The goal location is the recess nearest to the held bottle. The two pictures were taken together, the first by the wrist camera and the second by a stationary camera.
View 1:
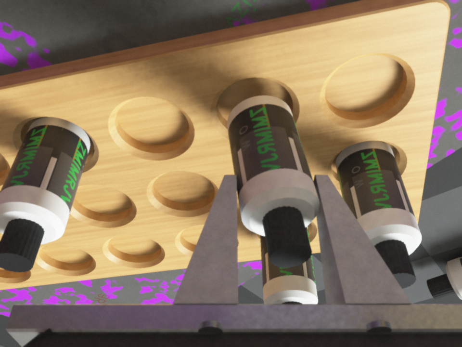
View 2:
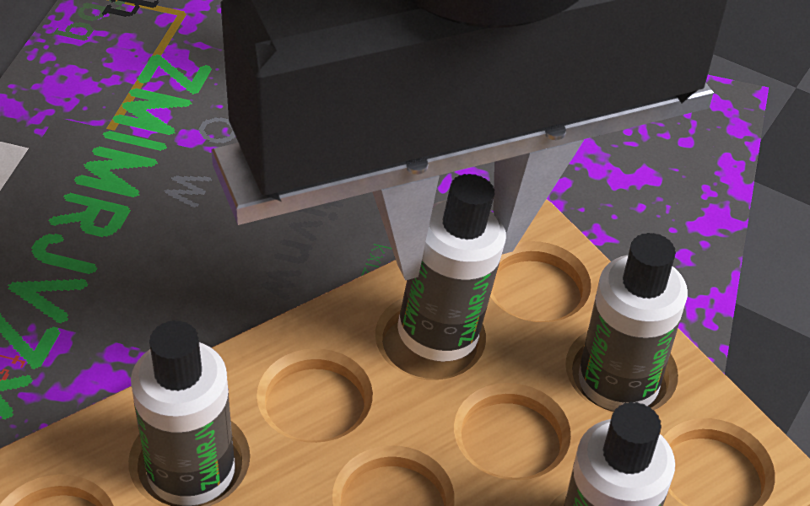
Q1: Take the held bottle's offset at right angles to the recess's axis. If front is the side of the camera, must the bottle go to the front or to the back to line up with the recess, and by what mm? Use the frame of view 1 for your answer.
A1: To the front, 1.3 mm.

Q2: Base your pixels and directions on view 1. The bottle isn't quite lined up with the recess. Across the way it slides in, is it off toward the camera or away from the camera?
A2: away

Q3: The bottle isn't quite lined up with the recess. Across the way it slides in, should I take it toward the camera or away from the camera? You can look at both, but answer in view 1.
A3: toward

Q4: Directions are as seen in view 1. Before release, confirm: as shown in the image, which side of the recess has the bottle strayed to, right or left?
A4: Right

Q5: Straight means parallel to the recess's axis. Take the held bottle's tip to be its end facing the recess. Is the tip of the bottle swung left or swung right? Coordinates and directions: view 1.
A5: It's swung left.

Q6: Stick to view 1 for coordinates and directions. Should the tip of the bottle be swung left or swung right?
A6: It should be swung right.

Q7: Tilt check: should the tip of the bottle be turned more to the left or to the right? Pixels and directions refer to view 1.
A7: right
